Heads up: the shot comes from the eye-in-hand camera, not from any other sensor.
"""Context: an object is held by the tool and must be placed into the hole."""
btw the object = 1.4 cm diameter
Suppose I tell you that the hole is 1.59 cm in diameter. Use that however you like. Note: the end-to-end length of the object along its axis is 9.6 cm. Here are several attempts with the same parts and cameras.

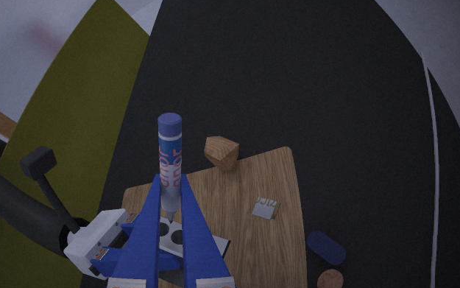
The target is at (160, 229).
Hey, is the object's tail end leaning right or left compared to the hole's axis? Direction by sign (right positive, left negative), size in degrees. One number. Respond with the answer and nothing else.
0
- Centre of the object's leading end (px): (170, 223)

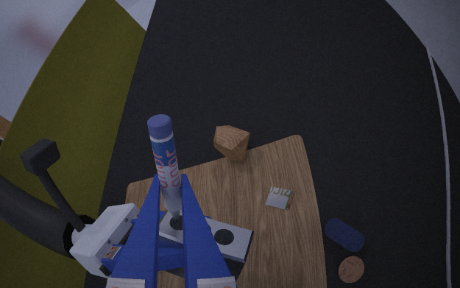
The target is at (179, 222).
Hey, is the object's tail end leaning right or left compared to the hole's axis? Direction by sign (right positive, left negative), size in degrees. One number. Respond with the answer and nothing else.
-7
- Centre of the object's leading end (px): (177, 221)

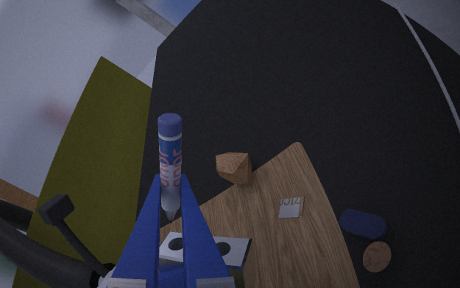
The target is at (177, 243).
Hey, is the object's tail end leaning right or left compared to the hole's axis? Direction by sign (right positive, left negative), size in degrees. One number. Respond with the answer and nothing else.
11
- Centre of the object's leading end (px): (170, 222)

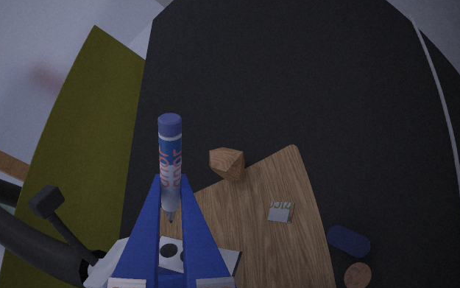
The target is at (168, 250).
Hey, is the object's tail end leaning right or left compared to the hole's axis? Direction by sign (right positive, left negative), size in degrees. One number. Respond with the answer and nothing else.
9
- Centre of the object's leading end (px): (170, 222)

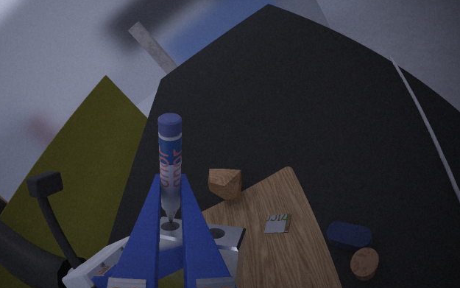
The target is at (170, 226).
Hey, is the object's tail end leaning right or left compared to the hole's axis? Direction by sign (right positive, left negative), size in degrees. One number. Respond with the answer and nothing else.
2
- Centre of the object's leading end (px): (170, 222)

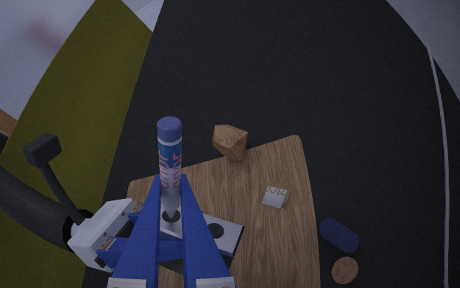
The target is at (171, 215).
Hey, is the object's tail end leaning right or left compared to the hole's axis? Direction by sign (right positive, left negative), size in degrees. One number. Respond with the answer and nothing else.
0
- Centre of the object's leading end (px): (171, 219)
